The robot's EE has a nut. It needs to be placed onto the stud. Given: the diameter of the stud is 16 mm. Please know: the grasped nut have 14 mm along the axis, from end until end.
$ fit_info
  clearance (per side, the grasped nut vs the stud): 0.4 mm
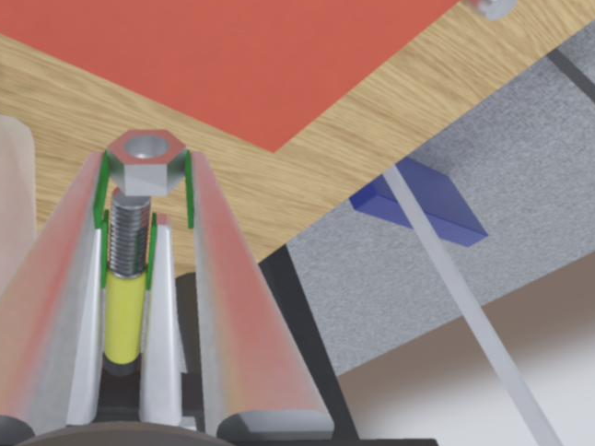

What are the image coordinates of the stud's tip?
(131, 194)
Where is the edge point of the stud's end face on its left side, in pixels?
(112, 193)
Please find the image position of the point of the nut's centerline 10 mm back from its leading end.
(146, 154)
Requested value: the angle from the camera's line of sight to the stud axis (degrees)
52 degrees
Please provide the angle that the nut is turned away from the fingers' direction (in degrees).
90 degrees
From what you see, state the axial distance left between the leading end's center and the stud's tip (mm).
7 mm
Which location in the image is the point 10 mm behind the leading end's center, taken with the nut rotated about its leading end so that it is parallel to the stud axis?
(149, 154)
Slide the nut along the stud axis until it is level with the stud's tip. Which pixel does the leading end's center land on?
(146, 190)
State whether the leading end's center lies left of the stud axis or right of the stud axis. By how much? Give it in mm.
right, 6 mm
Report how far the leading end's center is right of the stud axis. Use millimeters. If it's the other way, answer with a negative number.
6
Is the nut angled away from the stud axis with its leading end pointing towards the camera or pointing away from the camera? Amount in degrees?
towards, 2 degrees
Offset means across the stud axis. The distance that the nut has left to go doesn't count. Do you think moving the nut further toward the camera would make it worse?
No
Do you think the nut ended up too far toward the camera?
No
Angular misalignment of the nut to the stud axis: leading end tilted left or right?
right
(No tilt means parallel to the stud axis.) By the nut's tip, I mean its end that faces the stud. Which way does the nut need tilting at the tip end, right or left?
Left
